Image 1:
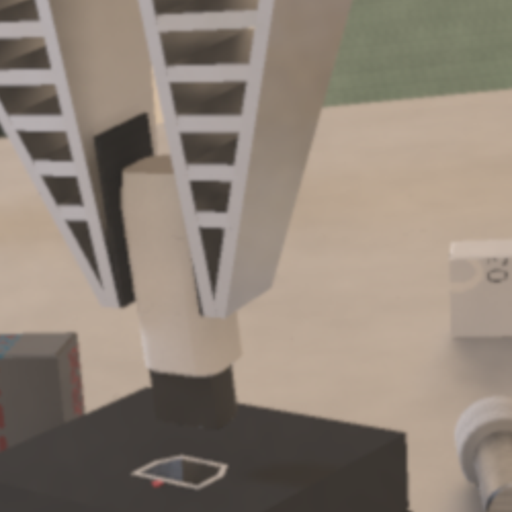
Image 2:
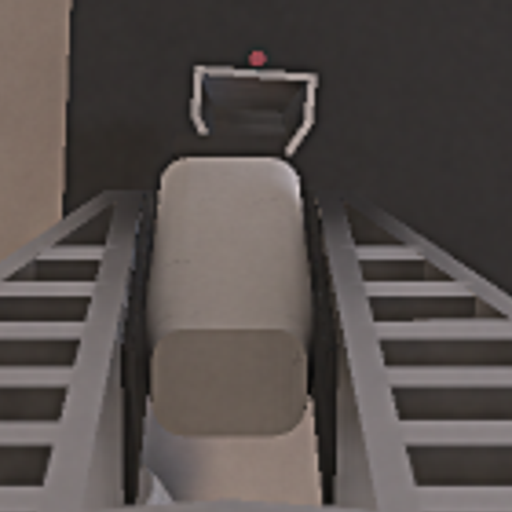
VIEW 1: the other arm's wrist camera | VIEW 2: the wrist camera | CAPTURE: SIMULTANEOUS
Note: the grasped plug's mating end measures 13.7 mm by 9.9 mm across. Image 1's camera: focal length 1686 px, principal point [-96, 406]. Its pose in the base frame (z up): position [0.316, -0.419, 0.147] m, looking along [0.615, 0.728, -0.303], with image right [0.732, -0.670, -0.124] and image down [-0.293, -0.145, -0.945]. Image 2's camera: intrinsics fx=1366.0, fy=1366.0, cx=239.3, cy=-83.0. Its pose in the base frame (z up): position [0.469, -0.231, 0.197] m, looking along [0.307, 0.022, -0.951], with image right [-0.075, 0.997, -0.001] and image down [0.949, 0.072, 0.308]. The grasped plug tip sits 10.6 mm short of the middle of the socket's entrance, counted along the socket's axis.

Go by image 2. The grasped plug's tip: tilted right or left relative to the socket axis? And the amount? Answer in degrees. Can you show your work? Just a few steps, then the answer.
Tip at [229, 169]
30 mm back along its center line: [229, 283]
If it were straight, that would be at [227, 306]
The difference has a component of 2.1 px right
At about 9.48 px/mm, that's 2.1 / 9.48 = 0.2 mm
Its rear end leans asin(0.2 / 30) = 0° that way
So: 0°
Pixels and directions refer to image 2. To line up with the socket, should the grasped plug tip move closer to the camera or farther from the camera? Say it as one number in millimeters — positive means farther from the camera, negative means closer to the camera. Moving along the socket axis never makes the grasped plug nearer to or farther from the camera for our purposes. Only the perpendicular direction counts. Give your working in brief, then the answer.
Image 2: tip at [229, 169], socket at [252, 112]
Image 1: tip at [201, 416], socket at [184, 470]
Let g be the gap along the axis, d the offset away from image 2's camera, and s the offset to the right in image 2
s ≈ -2.9 mm
In image 2 it looks 7.1 mm out along the axis: 0.44 g + 0.9 d + 0.02 s = 7.1
In image 1 it looks 10.1 mm out along the axis: 0.93 g + 0.29 d + 0.21 s = 10.1
Solving: g = 10.7 mm, d = 2.7 mm
So: -2.7
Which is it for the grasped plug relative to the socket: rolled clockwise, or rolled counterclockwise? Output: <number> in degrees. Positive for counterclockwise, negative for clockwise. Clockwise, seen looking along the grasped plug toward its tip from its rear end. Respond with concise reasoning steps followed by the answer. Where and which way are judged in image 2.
Across its tip, its midline runs from [175, 168] to [284, 169]
Matched to the socket, that would run from [175, 165] to [284, 172]
So it's rolled about 4° counterclockwise
So: 4
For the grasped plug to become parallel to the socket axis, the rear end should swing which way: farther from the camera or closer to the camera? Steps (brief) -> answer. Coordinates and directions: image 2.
Tip at [229, 169]
30 mm back along its center line: [229, 283]
If it were straight, that would be at [227, 306]
The difference has a component of 22.4 px closer to the camera
At about 8.22 px/mm, that's 22.4 / 8.22 = 2.7 mm
Its rear end leans asin(2.7 / 30) = 5° that way, so its tip points farther from the camera
So: farther
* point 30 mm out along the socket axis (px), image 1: [172, 319]
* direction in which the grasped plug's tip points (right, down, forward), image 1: [0.19, 0.91, 0.36]
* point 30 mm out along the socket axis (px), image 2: [254, 230]
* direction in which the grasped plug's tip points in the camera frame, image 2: [-0.01, -0.22, 0.98]
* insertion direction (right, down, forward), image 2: [0.00, -0.31, 0.95]
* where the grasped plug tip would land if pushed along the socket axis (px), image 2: [230, 130]
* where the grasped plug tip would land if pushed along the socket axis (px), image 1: [205, 468]
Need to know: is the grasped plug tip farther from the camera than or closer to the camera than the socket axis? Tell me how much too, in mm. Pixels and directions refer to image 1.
0.6 mm farther
